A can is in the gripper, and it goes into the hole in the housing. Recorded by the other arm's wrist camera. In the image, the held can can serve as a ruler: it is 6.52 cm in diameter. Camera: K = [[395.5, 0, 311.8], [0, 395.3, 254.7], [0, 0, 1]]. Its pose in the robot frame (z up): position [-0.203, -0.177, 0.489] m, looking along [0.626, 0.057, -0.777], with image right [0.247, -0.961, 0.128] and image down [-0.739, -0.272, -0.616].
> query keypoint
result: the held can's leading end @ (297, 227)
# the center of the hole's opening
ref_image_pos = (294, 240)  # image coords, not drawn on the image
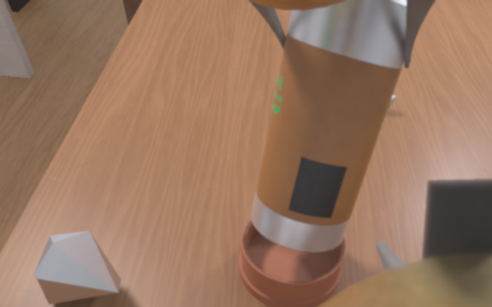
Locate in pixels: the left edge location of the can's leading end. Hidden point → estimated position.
(254, 217)
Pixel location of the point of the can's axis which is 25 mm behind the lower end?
(306, 195)
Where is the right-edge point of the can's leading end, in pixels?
(339, 237)
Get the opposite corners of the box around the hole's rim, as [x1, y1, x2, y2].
[245, 206, 341, 280]
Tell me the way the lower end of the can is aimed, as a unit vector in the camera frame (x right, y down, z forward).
[-0.25, 0.82, 0.52]
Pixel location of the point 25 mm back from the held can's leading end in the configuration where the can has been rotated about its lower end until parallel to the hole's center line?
(301, 201)
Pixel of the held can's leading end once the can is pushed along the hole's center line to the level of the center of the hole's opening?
(295, 243)
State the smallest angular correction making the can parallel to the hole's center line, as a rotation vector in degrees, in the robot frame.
[-3, -20, 0]
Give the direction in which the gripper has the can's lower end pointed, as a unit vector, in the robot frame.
[-0.34, 0.05, -0.94]
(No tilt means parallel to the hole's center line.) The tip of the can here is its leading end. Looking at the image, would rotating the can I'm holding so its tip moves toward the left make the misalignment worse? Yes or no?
Yes
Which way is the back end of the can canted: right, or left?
It's canted right.
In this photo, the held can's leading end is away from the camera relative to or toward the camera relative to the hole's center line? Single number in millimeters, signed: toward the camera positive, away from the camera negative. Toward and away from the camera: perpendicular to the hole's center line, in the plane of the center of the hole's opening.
3.1
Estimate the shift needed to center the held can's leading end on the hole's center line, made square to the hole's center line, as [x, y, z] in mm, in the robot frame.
[2.9, 1.2, 0.0]
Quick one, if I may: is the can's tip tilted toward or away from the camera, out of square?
Toward
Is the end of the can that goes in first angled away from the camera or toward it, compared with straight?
toward
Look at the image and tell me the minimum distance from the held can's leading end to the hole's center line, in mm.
3.2 mm
